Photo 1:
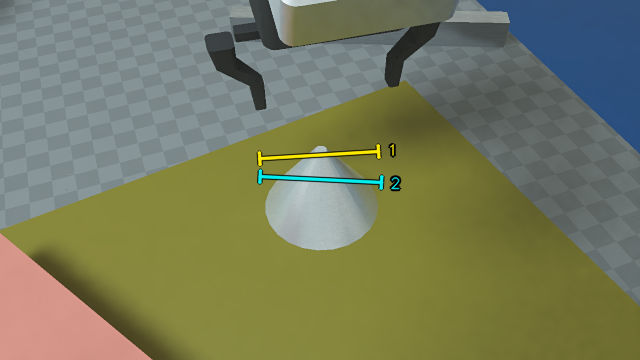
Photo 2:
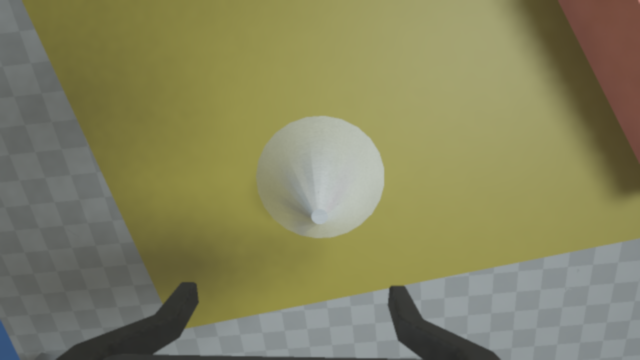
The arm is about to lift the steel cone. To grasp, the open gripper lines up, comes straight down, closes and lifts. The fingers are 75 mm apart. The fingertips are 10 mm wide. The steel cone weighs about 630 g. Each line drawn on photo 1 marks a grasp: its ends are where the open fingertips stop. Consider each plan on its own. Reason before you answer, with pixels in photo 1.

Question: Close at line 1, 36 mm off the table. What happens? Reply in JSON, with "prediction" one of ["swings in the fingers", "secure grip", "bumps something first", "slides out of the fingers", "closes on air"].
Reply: Open fingertips: (259, 158) and (378, 151)
Way in: clear.
The fingers overlap it by 12 mm from their tips.
They meet a corner or a slope.
That's too steep for friction to hold.
Answer: {"prediction": "slides out of the fingers"}

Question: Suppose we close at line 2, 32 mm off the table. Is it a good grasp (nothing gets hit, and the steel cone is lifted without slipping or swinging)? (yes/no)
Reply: Open fingertips: (260, 176) and (381, 182)
Way in: clear.
The fingers overlap it by 19 mm from their tips.
They meet a corner or a slope.
That's too steep for friction to hold.
Answer: no
